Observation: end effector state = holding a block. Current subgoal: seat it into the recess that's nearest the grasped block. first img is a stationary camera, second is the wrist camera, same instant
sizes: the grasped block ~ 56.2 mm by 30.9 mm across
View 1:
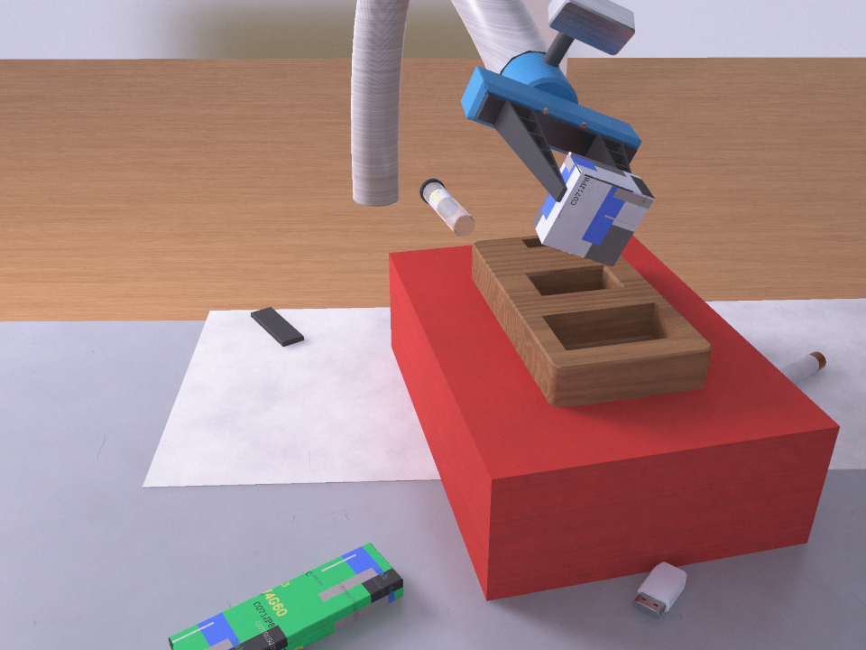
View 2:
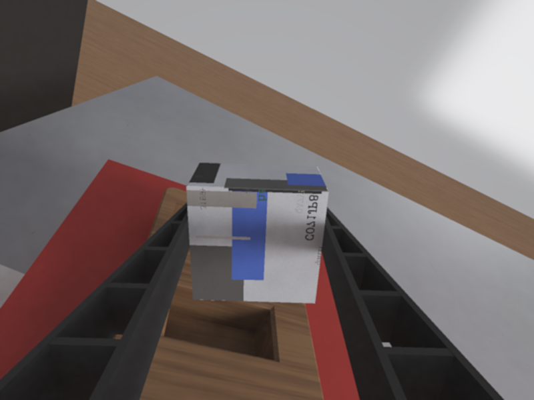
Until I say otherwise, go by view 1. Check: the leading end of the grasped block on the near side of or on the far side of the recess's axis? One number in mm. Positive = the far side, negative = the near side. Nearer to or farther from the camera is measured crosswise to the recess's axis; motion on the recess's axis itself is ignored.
-4.4

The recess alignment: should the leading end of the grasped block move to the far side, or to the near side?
Far side
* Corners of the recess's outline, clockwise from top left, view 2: (175, 282), (271, 307), (275, 358), (164, 333)

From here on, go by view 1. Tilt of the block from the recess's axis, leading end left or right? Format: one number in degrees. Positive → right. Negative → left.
-23

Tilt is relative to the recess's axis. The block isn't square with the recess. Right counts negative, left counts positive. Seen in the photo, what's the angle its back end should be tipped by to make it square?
23°
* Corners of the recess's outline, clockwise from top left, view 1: (528, 274), (603, 266), (621, 285), (543, 294)
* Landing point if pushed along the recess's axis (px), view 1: (568, 282)
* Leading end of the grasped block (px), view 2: (254, 281)
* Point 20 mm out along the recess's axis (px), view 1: (576, 254)

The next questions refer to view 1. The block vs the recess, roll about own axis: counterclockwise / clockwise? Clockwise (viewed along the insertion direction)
Clockwise
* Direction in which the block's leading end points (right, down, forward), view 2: [-0.03, 0.91, 0.41]
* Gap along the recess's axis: 29.3 mm
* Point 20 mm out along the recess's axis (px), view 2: (238, 294)

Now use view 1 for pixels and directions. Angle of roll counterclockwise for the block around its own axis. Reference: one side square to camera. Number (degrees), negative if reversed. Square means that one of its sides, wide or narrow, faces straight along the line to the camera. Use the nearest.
28
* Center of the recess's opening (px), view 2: (224, 319)
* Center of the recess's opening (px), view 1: (574, 279)
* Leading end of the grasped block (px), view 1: (572, 244)
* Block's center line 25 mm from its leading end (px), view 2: (256, 237)
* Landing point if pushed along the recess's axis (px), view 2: (233, 317)

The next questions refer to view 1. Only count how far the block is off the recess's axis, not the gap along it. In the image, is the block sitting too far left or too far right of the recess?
Left
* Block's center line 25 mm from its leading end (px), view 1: (589, 214)

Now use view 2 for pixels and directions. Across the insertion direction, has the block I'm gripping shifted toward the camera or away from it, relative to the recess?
It has shifted away from the camera.

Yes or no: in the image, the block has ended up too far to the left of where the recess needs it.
No

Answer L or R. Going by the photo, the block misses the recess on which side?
R

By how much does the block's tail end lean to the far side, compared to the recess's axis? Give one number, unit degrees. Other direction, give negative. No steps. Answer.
0
